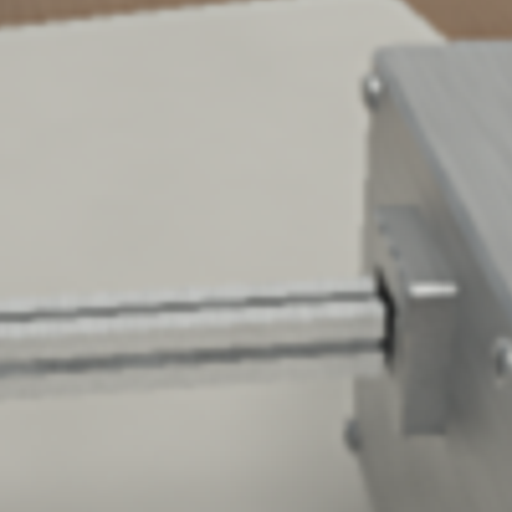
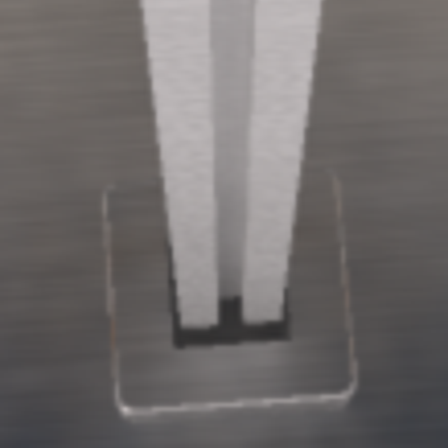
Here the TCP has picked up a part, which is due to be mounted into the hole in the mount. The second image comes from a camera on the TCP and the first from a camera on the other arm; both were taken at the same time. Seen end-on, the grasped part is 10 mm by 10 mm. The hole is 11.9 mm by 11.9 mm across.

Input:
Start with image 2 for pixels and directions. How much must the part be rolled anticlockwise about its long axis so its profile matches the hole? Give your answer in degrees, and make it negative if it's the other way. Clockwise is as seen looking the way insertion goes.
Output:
0

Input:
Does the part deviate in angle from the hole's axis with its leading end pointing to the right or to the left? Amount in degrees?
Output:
0°

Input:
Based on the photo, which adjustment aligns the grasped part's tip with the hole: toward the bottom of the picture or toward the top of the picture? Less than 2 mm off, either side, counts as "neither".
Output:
neither

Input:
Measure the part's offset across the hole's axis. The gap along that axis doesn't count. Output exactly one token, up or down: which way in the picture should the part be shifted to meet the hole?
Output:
down

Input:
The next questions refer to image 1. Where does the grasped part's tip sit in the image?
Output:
(375, 325)

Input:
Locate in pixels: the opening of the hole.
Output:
(384, 319)

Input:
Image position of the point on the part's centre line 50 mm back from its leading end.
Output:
(18, 348)

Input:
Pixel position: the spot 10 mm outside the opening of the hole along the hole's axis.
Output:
(314, 323)

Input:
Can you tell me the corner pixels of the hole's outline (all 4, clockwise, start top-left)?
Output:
(377, 261), (396, 305), (391, 378), (373, 332)

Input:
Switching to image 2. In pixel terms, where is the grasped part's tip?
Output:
(227, 276)

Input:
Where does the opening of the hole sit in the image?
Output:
(228, 287)

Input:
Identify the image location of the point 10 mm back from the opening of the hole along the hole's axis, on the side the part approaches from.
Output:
(227, 262)

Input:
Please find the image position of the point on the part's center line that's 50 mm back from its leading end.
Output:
(226, 106)

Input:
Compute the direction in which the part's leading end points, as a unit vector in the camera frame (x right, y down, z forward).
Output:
[0.01, 0.19, 0.98]

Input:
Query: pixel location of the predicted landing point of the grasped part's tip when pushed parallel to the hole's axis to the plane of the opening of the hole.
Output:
(227, 279)

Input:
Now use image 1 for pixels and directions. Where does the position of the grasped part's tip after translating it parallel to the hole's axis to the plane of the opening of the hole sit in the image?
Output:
(384, 325)
